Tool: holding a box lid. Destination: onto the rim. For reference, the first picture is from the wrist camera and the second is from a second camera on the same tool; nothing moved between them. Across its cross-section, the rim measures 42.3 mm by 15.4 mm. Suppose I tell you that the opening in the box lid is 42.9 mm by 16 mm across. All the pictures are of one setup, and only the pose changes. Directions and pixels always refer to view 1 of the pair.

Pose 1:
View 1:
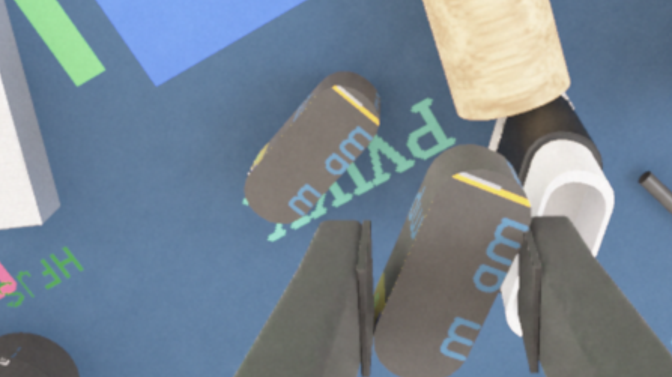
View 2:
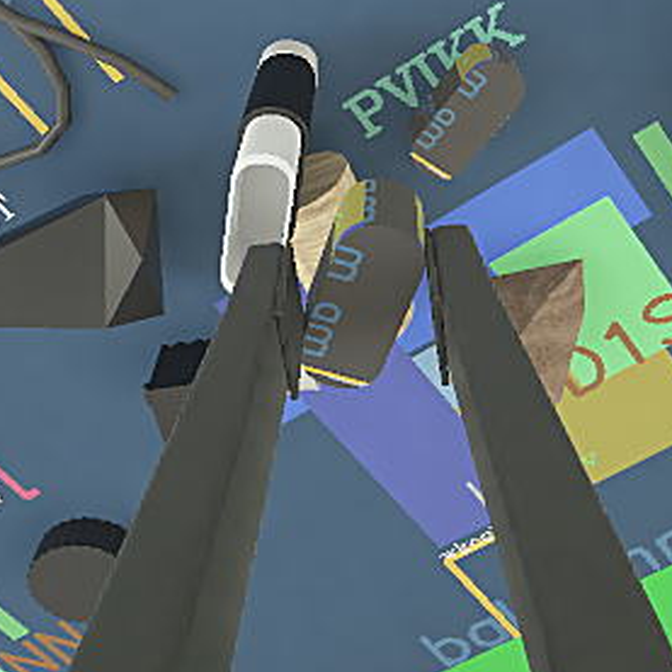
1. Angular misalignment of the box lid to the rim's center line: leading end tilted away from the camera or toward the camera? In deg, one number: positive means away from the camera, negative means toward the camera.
2
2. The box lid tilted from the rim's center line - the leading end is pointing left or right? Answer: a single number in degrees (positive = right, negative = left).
-3
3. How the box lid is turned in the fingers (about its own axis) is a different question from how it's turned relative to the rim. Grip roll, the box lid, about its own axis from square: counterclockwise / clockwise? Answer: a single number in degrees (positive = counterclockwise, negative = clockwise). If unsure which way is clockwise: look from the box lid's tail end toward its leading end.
-24
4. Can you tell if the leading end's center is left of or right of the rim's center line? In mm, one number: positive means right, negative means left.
-24
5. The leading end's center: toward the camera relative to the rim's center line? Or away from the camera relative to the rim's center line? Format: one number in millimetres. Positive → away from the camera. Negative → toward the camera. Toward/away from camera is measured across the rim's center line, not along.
-12

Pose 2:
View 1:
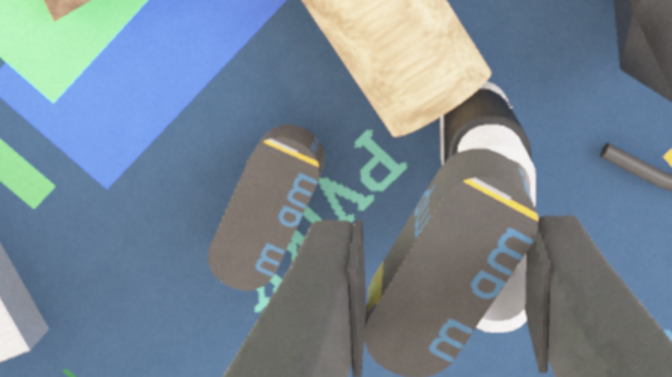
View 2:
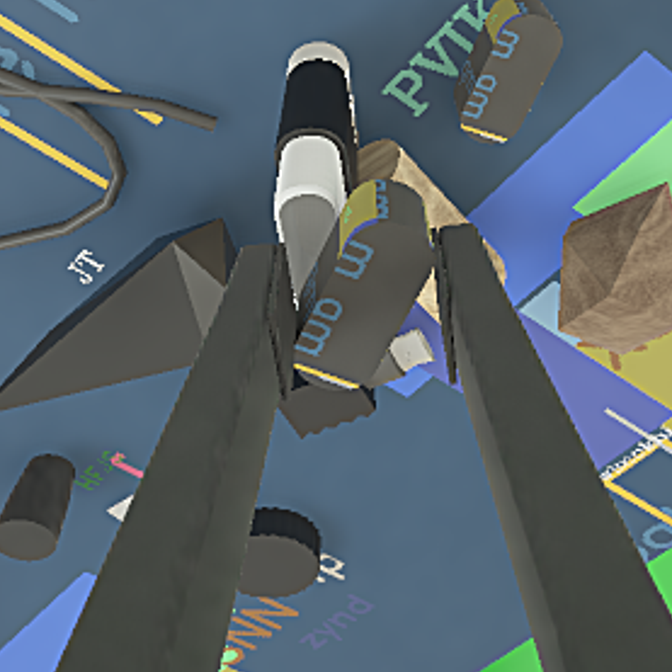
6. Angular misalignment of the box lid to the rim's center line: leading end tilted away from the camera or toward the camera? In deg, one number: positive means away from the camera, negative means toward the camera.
-5
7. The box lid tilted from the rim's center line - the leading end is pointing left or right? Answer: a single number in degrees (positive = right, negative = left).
1
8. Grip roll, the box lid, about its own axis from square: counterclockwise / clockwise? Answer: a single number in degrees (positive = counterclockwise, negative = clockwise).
-31
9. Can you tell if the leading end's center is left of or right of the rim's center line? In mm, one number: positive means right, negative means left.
-11
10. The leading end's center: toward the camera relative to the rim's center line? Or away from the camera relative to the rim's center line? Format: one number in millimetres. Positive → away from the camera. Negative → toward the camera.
-3

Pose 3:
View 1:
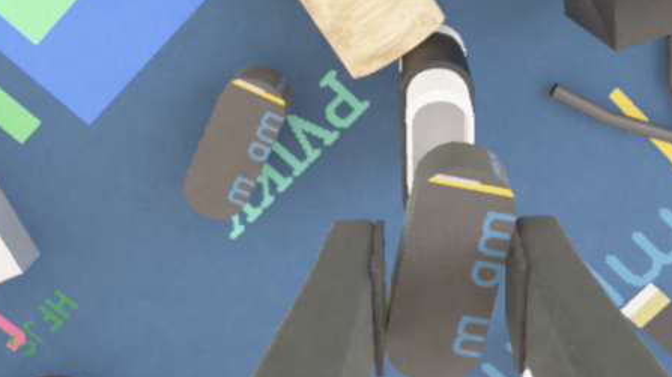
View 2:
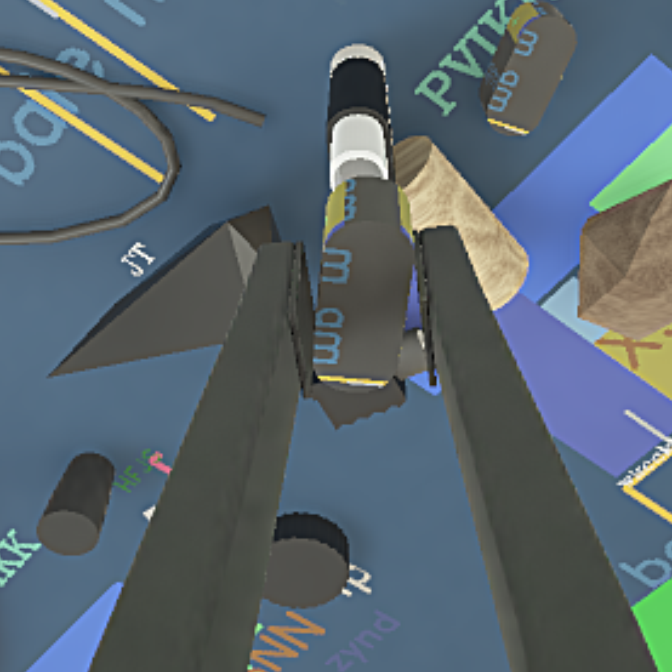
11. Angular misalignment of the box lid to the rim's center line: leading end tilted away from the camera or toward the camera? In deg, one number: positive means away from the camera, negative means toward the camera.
1
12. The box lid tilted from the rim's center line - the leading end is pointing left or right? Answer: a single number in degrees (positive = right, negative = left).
-1
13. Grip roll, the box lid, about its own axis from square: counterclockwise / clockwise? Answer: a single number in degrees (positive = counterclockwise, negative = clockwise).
-13
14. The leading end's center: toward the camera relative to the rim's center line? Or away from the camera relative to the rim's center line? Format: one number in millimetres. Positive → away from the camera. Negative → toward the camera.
6
